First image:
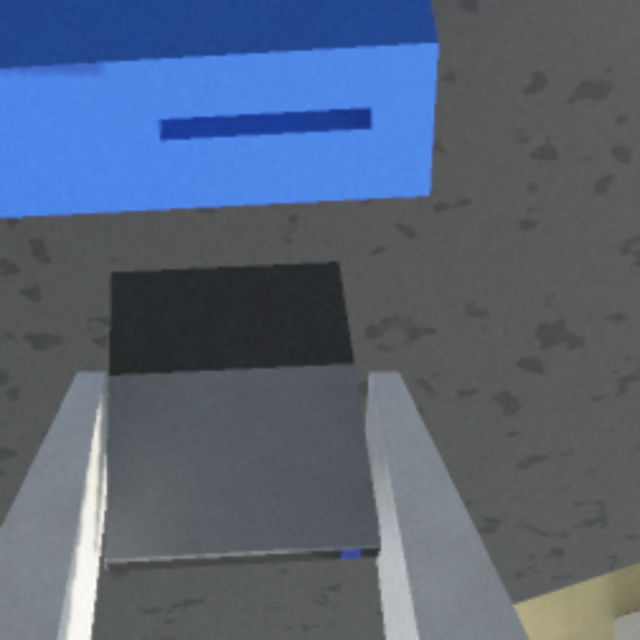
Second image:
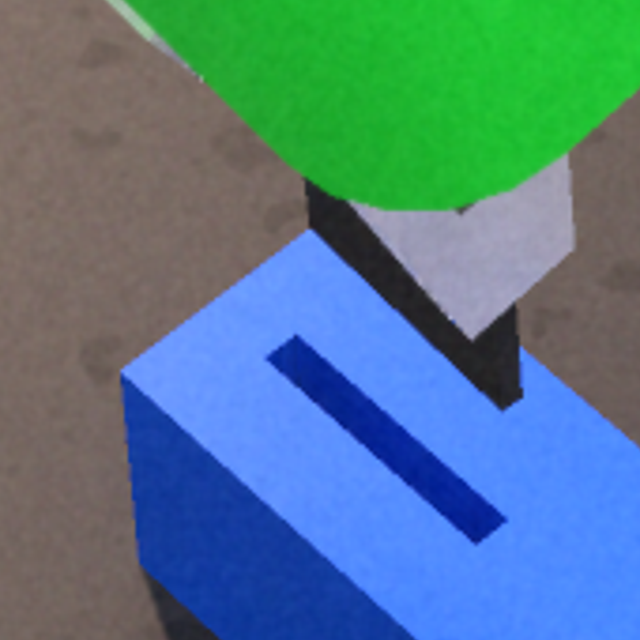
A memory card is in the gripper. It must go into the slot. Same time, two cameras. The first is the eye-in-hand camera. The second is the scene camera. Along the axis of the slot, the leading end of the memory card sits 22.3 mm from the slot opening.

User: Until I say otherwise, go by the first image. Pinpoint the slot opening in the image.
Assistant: (264, 124)
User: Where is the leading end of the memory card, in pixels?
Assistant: (225, 272)
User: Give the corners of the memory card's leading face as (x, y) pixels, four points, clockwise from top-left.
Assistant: (111, 270), (339, 260), (337, 273), (112, 283)
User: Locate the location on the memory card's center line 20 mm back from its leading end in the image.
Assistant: (236, 438)
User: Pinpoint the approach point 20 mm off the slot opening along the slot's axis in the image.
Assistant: (267, 255)
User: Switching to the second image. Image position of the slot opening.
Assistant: (384, 437)
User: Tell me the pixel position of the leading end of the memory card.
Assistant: (414, 313)
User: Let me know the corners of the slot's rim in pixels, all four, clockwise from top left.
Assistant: (264, 358), (296, 333), (508, 519), (476, 545)
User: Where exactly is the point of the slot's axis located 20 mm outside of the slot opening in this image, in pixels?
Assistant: (381, 293)
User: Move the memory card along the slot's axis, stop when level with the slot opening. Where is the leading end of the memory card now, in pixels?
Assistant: (417, 474)
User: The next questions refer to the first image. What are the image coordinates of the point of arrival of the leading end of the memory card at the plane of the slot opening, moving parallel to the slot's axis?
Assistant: (226, 123)
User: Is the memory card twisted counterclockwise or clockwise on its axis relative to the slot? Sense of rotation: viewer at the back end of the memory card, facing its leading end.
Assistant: Clockwise
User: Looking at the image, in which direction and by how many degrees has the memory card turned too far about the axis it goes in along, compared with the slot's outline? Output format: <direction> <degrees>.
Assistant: clockwise 4
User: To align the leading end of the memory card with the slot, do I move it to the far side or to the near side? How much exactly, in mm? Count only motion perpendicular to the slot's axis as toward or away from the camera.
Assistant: 0.2 mm to the far side
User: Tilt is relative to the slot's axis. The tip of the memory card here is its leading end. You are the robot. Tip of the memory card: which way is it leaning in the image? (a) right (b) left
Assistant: b
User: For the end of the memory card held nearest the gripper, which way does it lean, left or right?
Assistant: right
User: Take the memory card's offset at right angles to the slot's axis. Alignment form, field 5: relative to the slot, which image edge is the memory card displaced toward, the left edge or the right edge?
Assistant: Left edge
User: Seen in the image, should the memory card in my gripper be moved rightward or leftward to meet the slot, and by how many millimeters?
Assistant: Rightward, 4.5 mm
